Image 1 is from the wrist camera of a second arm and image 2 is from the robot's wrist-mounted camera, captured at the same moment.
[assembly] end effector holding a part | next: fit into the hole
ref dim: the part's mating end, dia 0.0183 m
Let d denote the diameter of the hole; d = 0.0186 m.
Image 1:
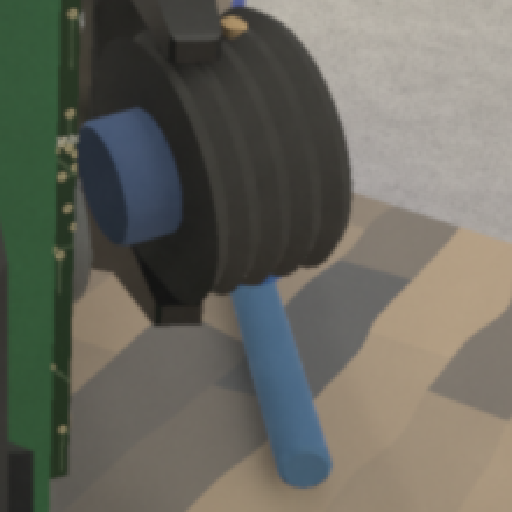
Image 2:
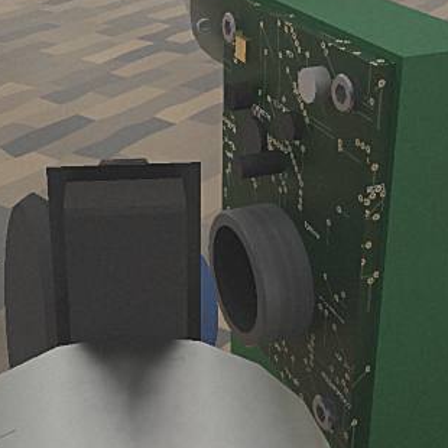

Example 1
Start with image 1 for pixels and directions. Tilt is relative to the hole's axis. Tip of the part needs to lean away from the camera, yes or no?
No
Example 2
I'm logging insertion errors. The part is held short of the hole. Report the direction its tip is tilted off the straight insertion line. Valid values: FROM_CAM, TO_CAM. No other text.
FROM_CAM
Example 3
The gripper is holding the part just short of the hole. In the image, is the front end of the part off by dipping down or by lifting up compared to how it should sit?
down
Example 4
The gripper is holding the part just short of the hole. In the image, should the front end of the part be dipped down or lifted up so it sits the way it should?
up
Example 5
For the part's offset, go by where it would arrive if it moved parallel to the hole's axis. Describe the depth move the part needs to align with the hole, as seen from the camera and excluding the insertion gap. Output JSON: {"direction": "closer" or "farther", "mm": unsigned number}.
{"direction": "closer", "mm": 4.2}
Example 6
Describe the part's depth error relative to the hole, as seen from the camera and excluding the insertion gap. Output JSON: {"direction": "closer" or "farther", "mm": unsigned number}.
{"direction": "farther", "mm": 4.2}
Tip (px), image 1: [101, 185]
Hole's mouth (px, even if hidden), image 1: [56, 218]
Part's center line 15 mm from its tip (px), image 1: [197, 157]
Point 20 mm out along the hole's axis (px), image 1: [188, 192]
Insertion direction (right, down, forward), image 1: [-0.95, 0.15, -0.27]
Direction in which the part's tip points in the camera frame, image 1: [-0.94, 0.24, -0.22]
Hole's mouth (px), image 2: [233, 278]
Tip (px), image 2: [197, 302]
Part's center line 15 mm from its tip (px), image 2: [109, 312]
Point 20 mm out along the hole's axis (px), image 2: [124, 301]
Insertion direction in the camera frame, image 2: [0.95, -0.12, 0.28]
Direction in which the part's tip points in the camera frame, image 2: [0.95, -0.02, 0.31]
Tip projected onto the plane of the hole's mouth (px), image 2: [247, 292]
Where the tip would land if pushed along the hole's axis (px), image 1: [41, 196]
